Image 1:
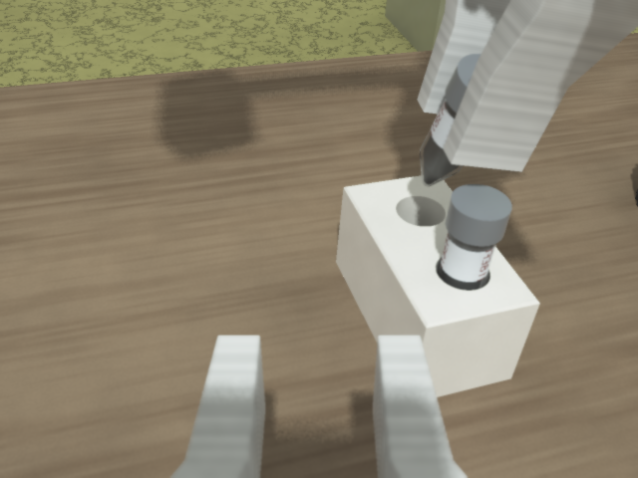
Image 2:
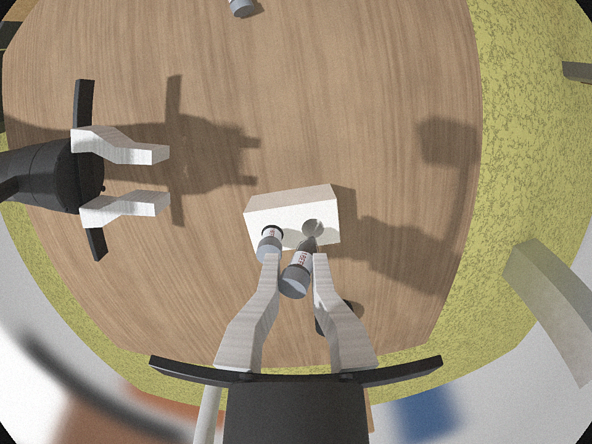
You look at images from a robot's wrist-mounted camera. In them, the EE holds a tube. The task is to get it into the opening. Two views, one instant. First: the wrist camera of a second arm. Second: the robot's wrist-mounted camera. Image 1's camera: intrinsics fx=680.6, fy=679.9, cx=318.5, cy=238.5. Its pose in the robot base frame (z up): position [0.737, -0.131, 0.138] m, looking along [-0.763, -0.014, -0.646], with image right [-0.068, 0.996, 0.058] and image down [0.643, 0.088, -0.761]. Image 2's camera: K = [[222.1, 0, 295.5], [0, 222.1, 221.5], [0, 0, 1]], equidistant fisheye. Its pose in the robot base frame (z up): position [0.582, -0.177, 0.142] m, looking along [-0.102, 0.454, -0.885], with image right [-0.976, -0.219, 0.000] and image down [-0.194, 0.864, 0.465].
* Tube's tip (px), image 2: [313, 237]
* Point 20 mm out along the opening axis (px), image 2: [314, 243]
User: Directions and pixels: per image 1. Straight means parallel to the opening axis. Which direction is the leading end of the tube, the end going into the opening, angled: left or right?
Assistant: left
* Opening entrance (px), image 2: [312, 228]
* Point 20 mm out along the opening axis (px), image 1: [430, 161]
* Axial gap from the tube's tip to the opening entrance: 12 mm
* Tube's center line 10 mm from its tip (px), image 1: [437, 163]
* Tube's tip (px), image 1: [427, 182]
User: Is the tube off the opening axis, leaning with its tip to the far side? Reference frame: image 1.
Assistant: Yes
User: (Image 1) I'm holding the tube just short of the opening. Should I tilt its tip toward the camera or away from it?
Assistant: Toward the camera.
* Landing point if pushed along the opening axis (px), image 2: [311, 228]
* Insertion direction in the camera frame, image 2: [0.00, -0.47, 0.89]
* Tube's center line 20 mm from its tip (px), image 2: [305, 256]
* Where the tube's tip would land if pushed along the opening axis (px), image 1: [421, 212]
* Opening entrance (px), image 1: [420, 210]
